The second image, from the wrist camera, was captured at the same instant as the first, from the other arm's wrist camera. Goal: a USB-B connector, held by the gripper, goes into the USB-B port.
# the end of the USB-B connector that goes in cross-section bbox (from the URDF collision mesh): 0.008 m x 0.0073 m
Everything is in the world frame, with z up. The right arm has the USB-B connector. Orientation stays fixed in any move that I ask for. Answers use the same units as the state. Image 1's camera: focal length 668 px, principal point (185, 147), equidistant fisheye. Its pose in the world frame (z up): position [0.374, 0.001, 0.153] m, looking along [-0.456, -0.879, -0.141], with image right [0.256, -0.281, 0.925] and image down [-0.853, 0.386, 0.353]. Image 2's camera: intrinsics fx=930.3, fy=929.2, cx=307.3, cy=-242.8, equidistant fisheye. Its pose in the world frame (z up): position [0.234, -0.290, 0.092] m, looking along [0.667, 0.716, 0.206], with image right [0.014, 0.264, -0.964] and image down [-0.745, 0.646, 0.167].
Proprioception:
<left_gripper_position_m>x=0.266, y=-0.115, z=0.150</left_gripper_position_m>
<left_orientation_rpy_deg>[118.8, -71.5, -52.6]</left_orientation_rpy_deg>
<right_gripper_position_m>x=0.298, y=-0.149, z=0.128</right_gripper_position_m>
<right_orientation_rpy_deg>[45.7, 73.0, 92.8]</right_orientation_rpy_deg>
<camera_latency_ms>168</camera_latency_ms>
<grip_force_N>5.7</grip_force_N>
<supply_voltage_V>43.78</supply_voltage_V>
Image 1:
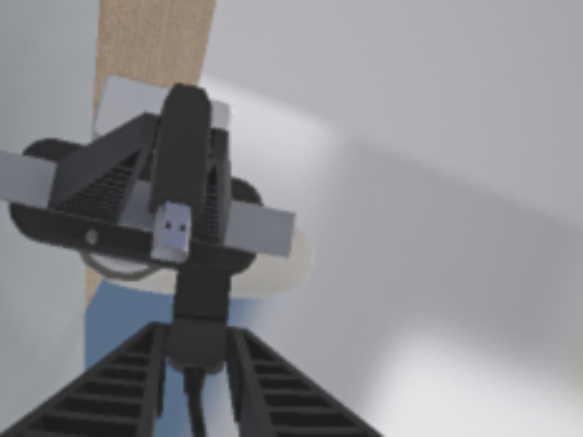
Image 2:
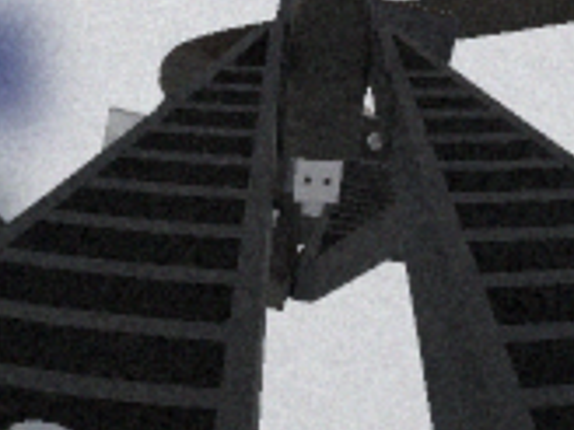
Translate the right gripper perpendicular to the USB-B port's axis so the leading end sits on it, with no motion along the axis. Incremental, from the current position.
x=-0.004, y=-0.005, z=0.009
